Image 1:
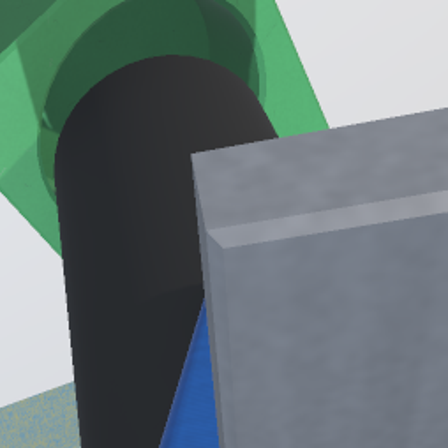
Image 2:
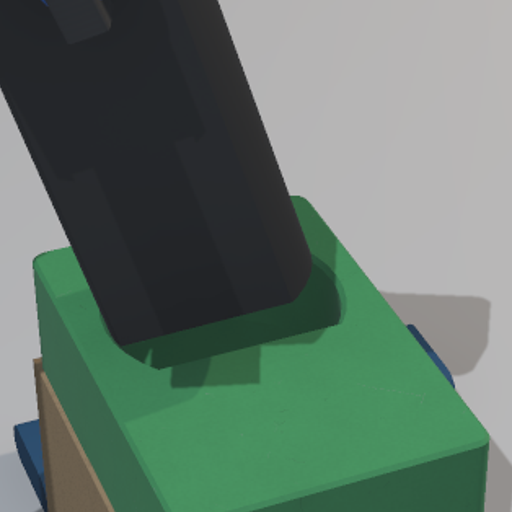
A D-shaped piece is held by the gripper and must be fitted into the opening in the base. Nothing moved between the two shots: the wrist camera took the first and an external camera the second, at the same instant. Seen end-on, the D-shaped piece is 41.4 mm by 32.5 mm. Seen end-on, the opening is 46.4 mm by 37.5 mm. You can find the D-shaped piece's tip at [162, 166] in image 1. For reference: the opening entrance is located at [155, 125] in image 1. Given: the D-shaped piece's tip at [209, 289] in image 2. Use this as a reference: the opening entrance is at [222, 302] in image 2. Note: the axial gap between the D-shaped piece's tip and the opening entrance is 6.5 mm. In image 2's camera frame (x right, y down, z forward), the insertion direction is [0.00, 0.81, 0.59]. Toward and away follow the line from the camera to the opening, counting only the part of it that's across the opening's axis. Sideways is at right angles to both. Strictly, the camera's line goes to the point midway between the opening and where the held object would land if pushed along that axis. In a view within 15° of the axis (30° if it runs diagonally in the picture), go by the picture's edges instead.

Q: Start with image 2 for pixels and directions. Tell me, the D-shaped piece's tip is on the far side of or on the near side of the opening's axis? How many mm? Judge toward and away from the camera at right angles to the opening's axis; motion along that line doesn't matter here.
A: 4.6 mm to the near side
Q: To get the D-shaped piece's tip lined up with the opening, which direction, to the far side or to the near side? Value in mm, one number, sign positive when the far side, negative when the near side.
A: 4.6
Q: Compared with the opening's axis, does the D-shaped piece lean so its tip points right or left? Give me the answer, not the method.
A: Right
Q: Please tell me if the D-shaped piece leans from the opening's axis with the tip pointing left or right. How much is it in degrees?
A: 17° right
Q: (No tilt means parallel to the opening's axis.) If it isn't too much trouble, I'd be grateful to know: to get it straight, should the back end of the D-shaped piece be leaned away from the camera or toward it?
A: Toward
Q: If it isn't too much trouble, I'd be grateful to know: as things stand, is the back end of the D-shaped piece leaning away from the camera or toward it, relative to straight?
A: Away
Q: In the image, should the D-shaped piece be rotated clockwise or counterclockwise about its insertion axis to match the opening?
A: counterclockwise
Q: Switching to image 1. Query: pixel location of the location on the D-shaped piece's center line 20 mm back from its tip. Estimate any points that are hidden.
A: [178, 222]
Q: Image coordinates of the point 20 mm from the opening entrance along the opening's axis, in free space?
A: [205, 171]
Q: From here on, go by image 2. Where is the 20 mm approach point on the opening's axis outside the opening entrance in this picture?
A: [220, 217]
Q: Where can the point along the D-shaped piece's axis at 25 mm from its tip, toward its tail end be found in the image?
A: [165, 181]
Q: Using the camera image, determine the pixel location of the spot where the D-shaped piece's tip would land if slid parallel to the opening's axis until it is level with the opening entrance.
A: [210, 316]
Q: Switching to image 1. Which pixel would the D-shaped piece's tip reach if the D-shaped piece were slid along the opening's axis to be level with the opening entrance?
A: [147, 152]
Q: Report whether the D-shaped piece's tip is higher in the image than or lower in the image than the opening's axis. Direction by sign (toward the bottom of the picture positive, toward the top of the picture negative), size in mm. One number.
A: 4.6
